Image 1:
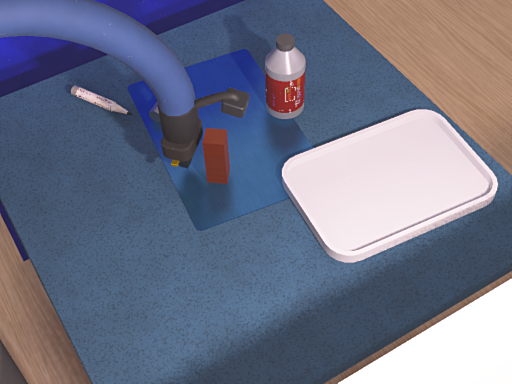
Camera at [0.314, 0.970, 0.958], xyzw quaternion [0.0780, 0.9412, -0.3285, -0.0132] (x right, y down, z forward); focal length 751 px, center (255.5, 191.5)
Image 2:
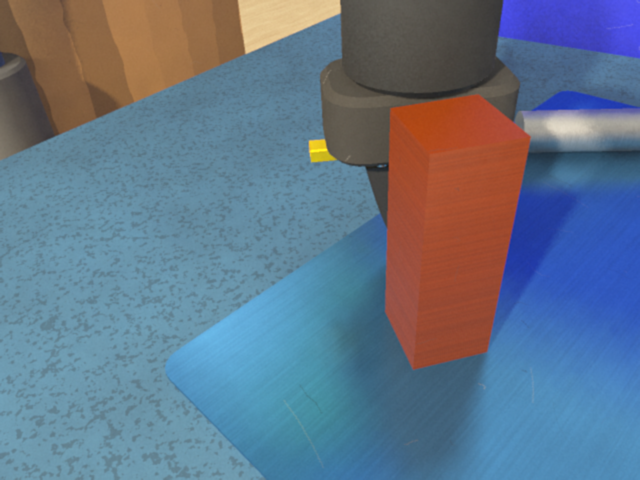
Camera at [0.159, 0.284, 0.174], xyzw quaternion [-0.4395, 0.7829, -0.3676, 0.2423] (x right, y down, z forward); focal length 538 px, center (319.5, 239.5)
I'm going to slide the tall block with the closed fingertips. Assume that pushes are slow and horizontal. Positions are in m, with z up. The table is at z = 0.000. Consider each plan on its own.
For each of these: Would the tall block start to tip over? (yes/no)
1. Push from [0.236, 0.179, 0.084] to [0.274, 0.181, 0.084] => yes
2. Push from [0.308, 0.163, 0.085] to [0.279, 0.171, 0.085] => yes
